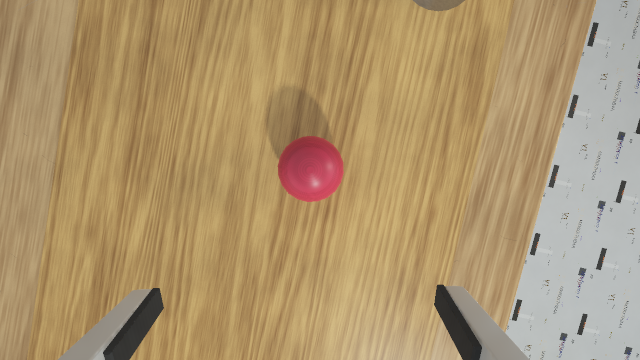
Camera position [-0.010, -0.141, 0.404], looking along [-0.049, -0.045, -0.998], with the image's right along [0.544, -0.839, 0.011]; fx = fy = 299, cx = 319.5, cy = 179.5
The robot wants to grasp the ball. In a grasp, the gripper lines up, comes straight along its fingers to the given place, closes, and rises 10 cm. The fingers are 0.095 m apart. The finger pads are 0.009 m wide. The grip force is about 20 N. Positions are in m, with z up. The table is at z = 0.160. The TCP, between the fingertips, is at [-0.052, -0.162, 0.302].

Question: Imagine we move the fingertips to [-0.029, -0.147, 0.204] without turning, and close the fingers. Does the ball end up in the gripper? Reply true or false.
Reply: false
